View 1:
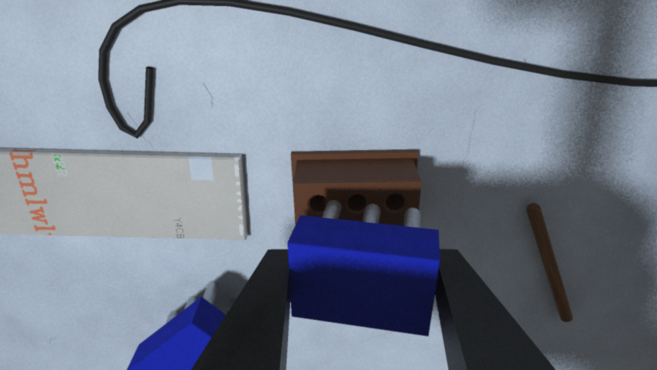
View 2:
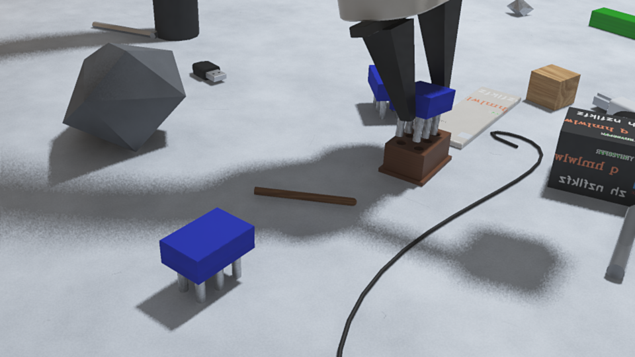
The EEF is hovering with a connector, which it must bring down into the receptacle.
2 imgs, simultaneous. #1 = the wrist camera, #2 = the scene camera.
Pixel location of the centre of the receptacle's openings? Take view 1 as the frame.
x=356, y=220

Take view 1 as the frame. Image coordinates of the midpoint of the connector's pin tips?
x=371, y=226

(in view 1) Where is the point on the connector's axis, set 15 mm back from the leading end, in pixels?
x=366, y=256

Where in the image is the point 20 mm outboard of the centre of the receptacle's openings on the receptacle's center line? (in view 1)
x=360, y=258

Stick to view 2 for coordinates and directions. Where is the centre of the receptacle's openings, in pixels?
x=418, y=137

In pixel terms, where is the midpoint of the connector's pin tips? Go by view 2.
x=416, y=134

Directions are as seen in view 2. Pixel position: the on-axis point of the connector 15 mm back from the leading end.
x=420, y=111

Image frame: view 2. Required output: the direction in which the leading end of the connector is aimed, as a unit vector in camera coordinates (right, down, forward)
[-0.13, 0.93, 0.36]

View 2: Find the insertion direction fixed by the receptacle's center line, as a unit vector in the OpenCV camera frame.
[-0.03, 0.86, 0.51]

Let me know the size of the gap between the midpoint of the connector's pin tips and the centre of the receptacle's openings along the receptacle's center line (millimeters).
4.0 mm

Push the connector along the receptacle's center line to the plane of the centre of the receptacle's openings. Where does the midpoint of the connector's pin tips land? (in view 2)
x=415, y=140

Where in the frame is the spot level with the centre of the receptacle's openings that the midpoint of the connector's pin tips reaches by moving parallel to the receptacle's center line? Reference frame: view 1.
x=370, y=219

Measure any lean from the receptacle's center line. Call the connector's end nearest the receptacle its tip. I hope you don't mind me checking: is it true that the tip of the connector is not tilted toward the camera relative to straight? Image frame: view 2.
No

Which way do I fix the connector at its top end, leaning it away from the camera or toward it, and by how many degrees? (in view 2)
Toward the camera, 10.3°

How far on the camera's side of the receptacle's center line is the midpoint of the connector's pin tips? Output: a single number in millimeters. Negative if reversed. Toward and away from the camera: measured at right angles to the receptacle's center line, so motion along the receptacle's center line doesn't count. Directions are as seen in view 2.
4.1

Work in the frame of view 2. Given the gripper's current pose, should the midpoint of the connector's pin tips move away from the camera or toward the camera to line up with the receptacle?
Away

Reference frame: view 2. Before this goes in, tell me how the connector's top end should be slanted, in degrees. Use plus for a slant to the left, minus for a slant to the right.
+3.9°

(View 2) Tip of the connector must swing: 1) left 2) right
2

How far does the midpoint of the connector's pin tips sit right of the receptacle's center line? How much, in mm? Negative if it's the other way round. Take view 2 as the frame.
-1.8

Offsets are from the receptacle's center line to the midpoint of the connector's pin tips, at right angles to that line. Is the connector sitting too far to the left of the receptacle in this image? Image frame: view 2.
Yes

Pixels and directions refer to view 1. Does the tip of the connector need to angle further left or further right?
Further left

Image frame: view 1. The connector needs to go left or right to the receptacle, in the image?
Left

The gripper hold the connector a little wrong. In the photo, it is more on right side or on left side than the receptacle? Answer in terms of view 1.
Right side
